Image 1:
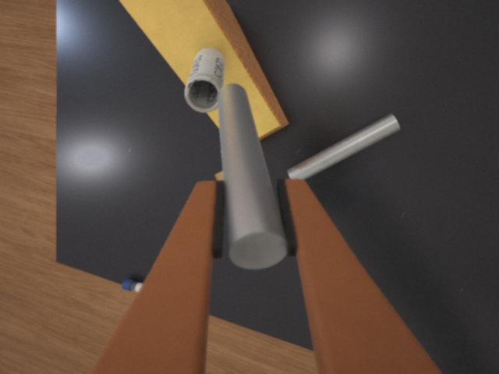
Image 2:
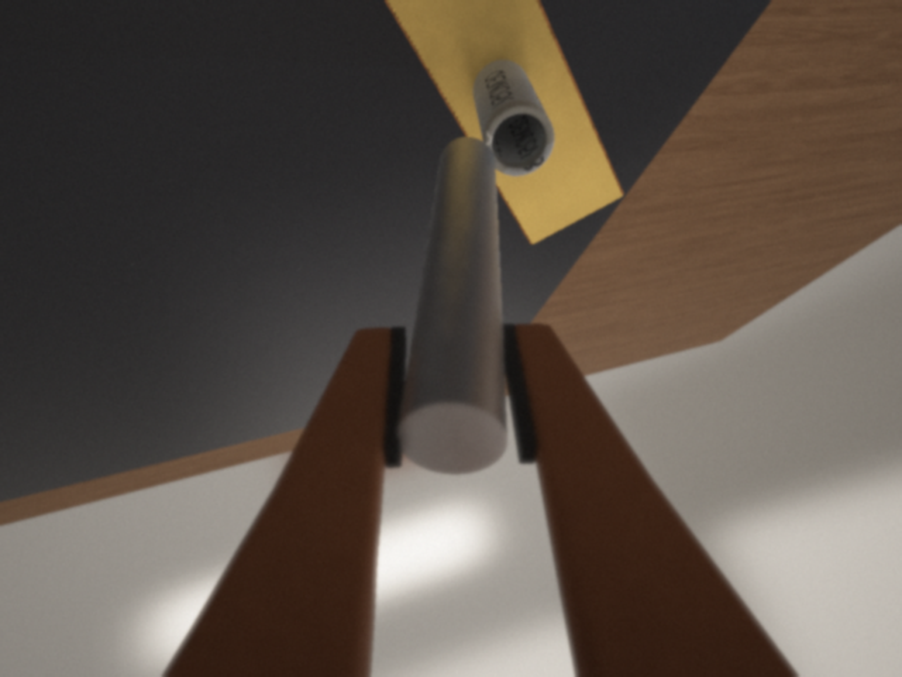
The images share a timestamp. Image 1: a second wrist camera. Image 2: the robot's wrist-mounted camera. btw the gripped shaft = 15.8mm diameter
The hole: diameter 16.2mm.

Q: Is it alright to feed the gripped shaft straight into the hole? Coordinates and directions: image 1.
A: Not yet. Swing the gripped shaft's tail end 4° left, pivoting on its leading end. Move the gripped shaft 15 mm left and 5 mm farther from the camera. Then guide it straight in.
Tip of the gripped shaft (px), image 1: [232, 98]
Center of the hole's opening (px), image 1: [203, 95]
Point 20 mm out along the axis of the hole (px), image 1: [200, 112]
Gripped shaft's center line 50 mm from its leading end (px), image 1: [241, 151]
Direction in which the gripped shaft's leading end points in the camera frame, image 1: [-0.11, -0.65, 0.75]
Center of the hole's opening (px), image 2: [519, 142]
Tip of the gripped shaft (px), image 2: [467, 165]
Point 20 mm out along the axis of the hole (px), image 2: [529, 170]
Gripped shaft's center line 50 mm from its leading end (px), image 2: [462, 259]
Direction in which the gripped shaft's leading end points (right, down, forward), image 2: [0.05, -0.65, 0.75]
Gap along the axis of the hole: 10 mm
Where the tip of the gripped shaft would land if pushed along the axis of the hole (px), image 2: [465, 151]
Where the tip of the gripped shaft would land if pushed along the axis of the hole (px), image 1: [232, 90]
